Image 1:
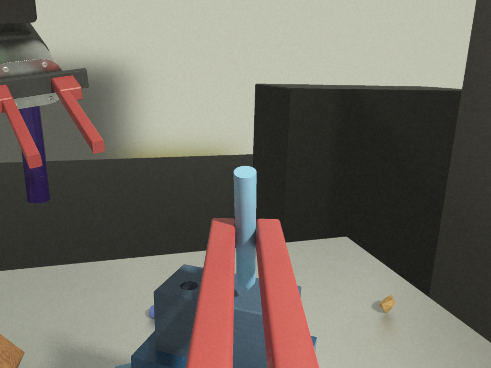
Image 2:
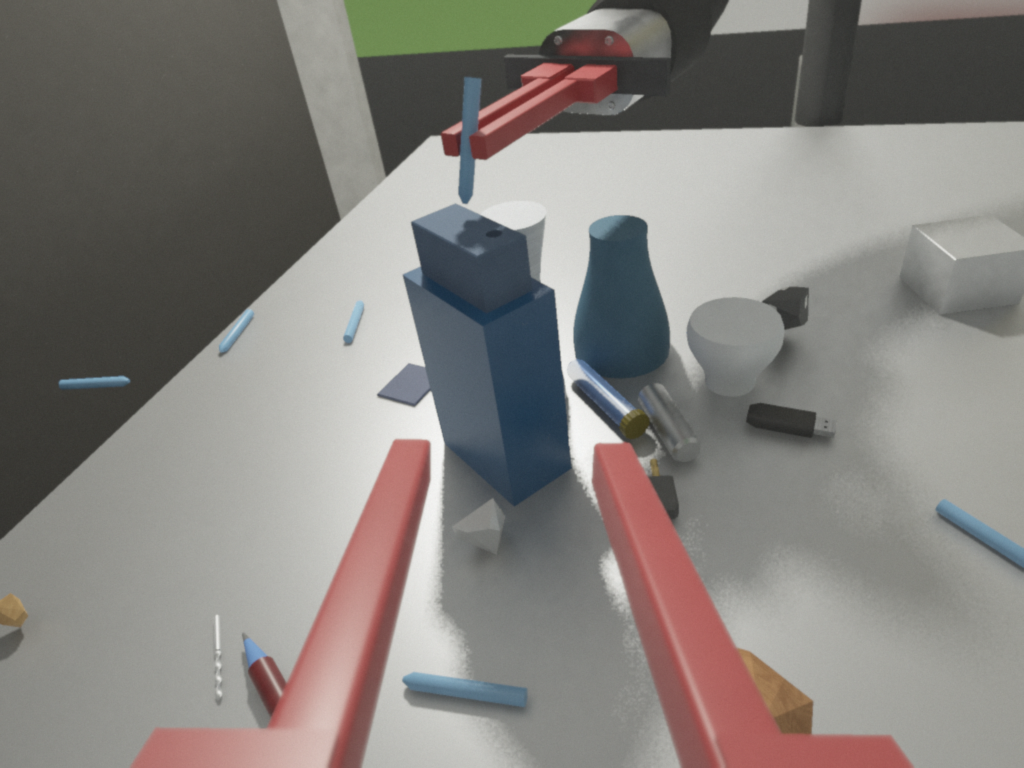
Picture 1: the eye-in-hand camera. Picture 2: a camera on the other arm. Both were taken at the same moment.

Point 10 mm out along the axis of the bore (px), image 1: (188, 265)
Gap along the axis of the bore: 6.6 mm
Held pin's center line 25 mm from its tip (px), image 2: (468, 152)
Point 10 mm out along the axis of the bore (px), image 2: (491, 214)
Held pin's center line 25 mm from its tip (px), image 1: (245, 244)
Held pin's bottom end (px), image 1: (246, 288)
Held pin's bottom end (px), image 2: (464, 203)
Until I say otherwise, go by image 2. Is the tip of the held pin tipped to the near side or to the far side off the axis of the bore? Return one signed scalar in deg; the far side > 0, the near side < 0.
-13.8
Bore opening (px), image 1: (189, 285)
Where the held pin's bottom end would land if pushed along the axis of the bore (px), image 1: (245, 301)
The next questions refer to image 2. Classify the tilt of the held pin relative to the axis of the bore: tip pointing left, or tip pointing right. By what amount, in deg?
13.4 degrees left
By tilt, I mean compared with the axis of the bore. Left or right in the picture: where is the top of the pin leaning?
Right
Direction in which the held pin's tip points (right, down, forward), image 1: [0.01, 0.82, 0.57]
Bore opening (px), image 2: (494, 233)
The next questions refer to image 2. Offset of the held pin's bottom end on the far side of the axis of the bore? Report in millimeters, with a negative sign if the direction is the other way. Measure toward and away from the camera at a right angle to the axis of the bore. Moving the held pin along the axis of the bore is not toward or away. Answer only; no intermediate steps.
26.3
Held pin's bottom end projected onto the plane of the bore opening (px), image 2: (467, 215)
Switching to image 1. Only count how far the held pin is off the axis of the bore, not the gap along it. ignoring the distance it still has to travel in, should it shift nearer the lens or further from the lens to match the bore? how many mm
further from the lens, 14.2 mm
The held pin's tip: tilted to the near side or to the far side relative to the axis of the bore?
Far side
